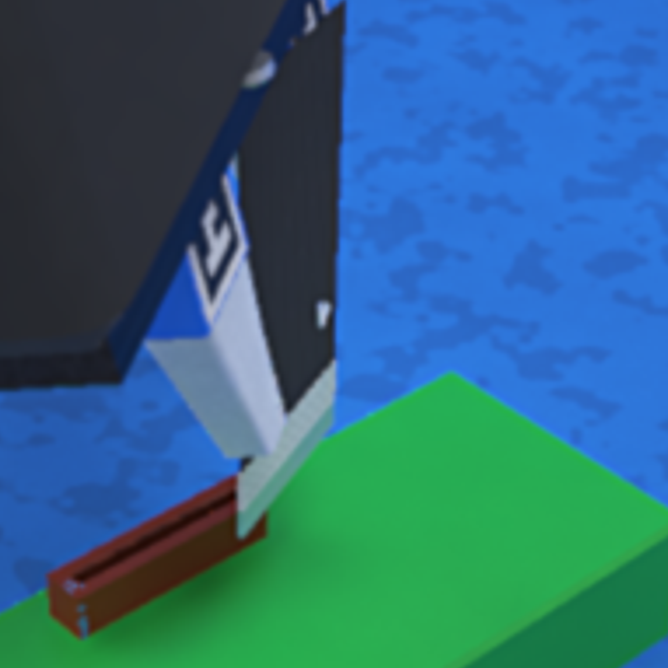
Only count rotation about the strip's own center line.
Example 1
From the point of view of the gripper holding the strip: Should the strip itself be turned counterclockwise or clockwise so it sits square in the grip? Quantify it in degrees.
13° counterclockwise
